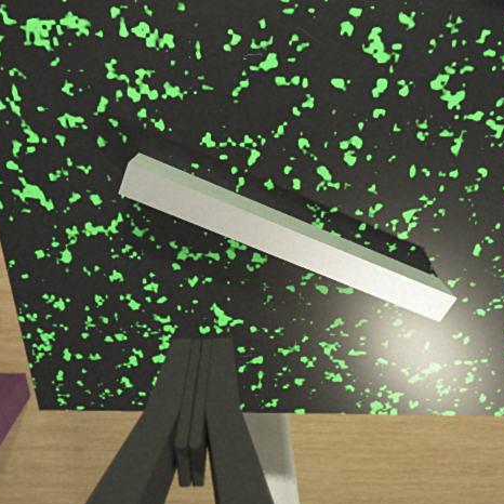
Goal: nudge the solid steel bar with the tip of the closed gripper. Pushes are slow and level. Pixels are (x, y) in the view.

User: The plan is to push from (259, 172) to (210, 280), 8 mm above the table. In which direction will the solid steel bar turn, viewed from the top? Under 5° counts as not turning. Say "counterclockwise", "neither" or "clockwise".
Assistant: counterclockwise
